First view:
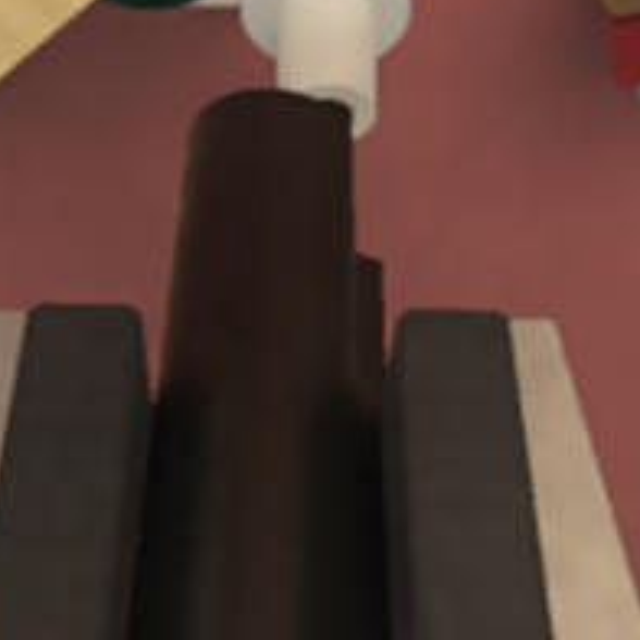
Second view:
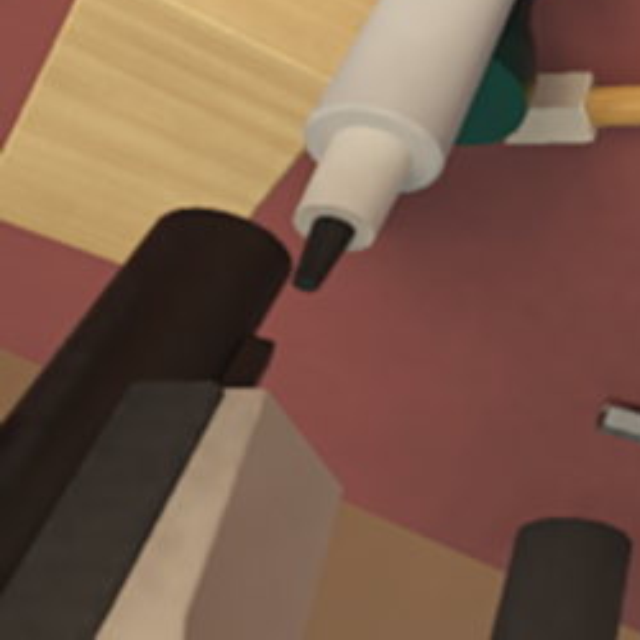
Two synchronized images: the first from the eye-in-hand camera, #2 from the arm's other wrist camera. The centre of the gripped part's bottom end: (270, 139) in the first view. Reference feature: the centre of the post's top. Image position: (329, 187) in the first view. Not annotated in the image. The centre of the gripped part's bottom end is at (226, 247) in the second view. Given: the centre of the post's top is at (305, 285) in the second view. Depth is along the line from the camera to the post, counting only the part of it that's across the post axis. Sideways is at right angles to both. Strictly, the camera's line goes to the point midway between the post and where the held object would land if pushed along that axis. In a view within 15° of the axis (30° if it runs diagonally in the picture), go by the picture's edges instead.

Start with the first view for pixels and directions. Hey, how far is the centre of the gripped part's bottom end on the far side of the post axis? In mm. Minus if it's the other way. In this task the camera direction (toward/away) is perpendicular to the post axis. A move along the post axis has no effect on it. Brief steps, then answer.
The first view: leading end at (270, 139), post at (329, 187)
The second view: leading end at (226, 247), post at (305, 285)
Let g be the gap along the axis, d the offset away from the first view's camera, and s the offset to the right in the first view
s ≈ -4.7 mm
In the first view it looks -3.7 mm out along the axis: 0.83 g + 0.56 d + 0.02 s = -3.7
In the second view it looks -8.1 mm across the axis (right is positive): 0.56 d + 0.83 s = -8.1
Solving: g = 0.7 mm, d = -7.5 mm
=> -7.5
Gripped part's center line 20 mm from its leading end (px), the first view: (257, 385)
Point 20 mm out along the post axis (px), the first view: (333, 430)
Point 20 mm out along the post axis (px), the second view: (208, 475)
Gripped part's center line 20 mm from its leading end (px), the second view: (96, 440)
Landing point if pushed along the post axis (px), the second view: (229, 242)
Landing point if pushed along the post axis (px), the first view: (271, 132)
